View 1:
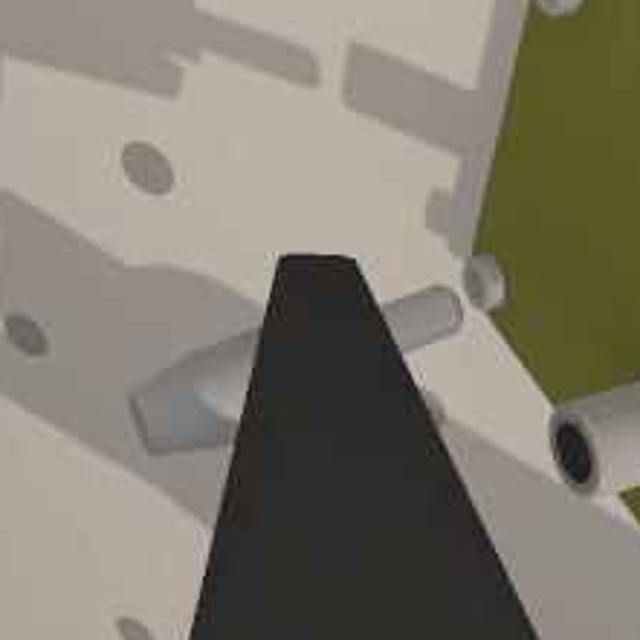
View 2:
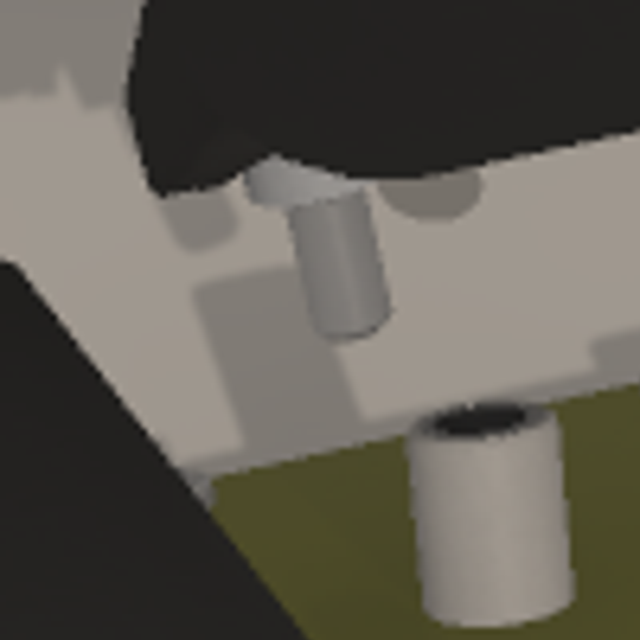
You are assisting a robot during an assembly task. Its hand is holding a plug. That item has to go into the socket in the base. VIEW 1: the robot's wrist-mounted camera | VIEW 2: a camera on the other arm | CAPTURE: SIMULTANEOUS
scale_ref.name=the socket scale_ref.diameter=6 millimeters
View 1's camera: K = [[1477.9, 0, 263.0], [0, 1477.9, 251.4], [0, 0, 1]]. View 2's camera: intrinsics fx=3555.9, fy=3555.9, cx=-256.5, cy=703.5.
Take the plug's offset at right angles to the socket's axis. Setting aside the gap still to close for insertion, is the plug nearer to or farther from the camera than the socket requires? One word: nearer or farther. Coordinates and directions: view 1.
farther
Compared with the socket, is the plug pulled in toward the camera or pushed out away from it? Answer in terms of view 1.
Pushed out
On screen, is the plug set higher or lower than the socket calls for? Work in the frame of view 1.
higher
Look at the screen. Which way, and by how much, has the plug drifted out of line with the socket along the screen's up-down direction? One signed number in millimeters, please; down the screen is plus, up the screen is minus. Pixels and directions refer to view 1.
-16.8 mm
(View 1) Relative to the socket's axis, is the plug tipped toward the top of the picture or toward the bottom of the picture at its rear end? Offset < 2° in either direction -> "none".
Down
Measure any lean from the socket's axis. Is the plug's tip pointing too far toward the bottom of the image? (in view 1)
No
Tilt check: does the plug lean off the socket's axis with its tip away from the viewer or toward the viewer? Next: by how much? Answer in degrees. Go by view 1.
5° toward
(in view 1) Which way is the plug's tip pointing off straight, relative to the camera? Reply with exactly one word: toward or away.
toward
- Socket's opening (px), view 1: (573, 452)
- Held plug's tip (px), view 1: (454, 306)
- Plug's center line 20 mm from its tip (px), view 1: (278, 372)
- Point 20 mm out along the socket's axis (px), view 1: (383, 508)
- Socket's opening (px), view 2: (480, 420)
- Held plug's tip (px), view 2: (355, 331)
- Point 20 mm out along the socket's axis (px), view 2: (450, 105)
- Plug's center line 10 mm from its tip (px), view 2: (323, 193)
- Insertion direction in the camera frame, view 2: [0.16, 0.93, 0.33]
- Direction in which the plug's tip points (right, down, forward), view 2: [0.28, 0.88, 0.38]
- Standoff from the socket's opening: 1.4 mm
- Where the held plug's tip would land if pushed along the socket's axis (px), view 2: (357, 350)
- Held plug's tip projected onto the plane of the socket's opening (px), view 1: (465, 303)
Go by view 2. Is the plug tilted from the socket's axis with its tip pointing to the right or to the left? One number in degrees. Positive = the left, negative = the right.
-6
